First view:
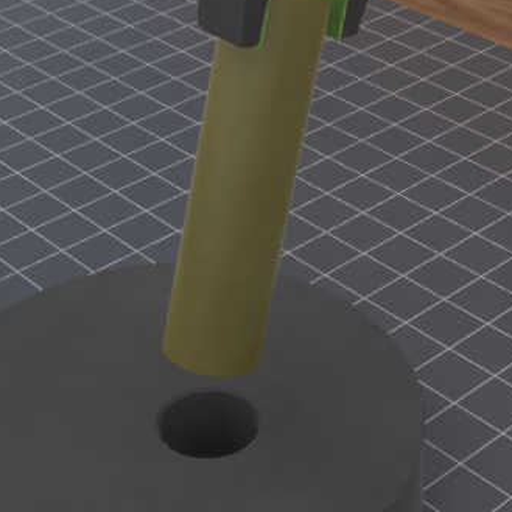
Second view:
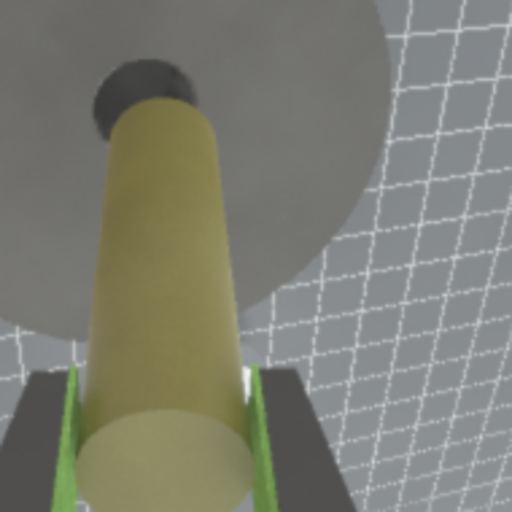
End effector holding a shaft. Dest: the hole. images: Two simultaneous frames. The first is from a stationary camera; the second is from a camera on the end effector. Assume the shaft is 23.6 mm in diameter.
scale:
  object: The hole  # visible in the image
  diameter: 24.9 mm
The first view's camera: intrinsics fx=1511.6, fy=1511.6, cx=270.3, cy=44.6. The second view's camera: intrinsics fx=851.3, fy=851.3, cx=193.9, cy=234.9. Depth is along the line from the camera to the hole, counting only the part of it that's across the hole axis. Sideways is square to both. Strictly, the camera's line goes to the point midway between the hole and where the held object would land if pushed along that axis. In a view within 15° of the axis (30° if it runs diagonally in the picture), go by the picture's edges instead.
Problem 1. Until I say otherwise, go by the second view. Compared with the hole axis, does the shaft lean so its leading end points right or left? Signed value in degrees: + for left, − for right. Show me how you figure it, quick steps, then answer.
Leading end at (162, 147)
50 mm back along its center line: (163, 282)
If it were straight, that would be at (236, 280)
The difference has a component of 64.0 px left
At about 5.78 px/mm, that's 64.0 / 5.78 = 11.1 mm
Its back end leans asin(11.1 / 50) = 13° that way, so its leading end points right
Final answer: -13
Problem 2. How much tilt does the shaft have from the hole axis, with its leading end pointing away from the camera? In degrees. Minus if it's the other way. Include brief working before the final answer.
Leading end at (162, 147)
50 mm back along its center line: (163, 282)
If it were straight, that would be at (236, 280)
The difference has a component of 26.8 px towards the camera
At about 4.38 px/mm, that's 26.8 / 4.38 = 6.1 mm
Its back end leans asin(6.1 / 50) = 7° that way, so its leading end points away from the camera
Final answer: 7
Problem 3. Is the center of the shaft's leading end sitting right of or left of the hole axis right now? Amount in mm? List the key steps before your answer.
Leading end at (162, 147), hole at (144, 109)
Gap along the axis ≈ 20.9 mm
Pushed straight in, it lands at (140, 106)
Its miss has a component of 2.5 px left
Scale that way ≈ 4.16 px/mm
Offset = 2.5 / 4.16 = 0.6 mm
Final answer: Left, 0.6 mm
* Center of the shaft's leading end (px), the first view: (211, 351)
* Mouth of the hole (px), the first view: (209, 421)
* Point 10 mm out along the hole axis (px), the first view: (207, 388)
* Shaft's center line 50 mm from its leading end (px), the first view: (247, 158)
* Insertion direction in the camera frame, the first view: [0.02, 0.90, 0.44]
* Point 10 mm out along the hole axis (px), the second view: (154, 127)
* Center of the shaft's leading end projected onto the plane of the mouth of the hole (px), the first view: (214, 420)
